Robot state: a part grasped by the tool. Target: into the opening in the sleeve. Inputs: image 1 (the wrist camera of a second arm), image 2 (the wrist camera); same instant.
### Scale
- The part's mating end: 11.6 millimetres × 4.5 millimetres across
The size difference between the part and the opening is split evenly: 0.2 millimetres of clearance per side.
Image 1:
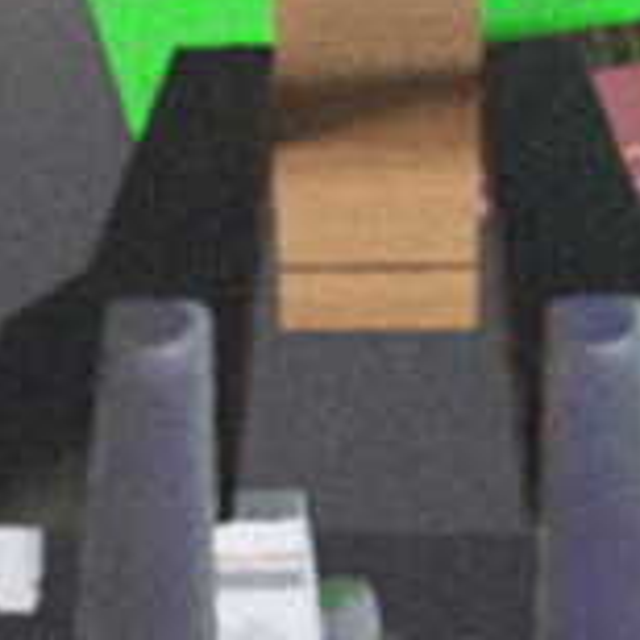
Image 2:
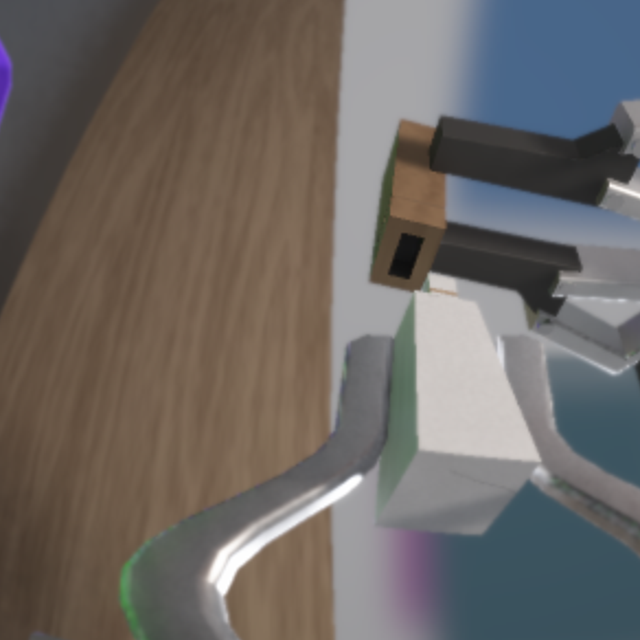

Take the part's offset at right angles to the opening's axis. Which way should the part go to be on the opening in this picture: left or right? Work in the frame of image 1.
right
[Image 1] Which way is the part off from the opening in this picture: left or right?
left
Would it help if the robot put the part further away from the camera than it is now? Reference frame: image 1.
Yes
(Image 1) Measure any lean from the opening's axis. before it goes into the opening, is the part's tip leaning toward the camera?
no
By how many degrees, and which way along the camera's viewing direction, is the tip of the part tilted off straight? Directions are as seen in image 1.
5.1° away from the camera
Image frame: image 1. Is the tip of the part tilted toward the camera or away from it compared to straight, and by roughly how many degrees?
Away from the camera, 5.1°
